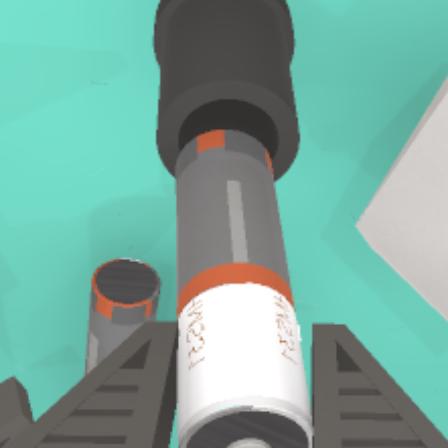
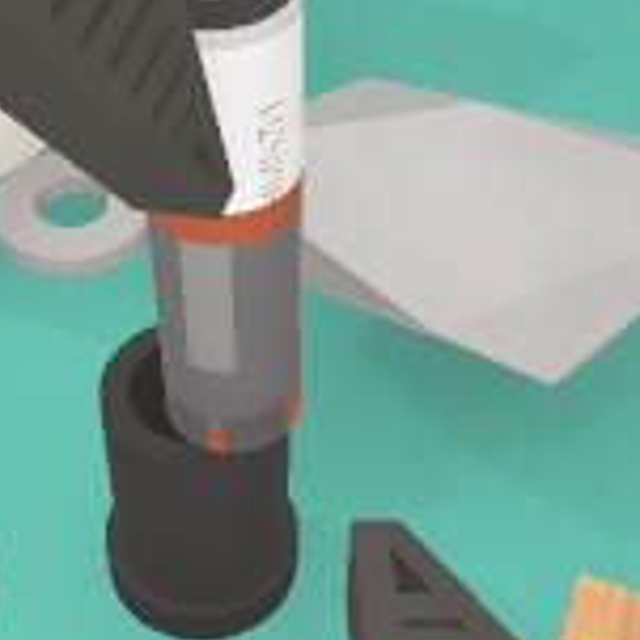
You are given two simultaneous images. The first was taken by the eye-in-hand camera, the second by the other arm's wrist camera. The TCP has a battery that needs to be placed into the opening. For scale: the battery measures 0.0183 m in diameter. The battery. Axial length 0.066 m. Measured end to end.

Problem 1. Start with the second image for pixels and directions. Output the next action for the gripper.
Tilt the battery's rear end 2° toward the camera, pivoting on its tip. Move the battery 0.52 cm left and 0.32 cm away from the camera. Then slide it straight in.
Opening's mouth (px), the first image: (228,141)
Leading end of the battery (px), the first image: (223,168)
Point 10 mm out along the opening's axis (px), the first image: (230,174)
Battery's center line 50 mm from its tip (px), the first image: (240,366)
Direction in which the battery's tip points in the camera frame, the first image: [-0.12, -0.62, 0.78]
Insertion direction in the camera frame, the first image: [-0.09, -0.65, 0.76]
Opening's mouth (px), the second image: (195,388)
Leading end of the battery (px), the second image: (233,402)
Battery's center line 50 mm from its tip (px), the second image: (219,104)
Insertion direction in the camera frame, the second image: [-0.01, 0.65, 0.76]
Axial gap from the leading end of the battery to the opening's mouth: 0.05 cm
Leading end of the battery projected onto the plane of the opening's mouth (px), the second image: (233,405)
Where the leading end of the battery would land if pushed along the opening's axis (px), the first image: (223,167)

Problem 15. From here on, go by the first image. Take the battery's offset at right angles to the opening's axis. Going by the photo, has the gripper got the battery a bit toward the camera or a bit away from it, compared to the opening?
A bit away from the camera, 6.0 mm.

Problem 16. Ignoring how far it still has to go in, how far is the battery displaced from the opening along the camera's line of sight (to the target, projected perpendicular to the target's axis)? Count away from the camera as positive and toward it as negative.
+6.0 mm
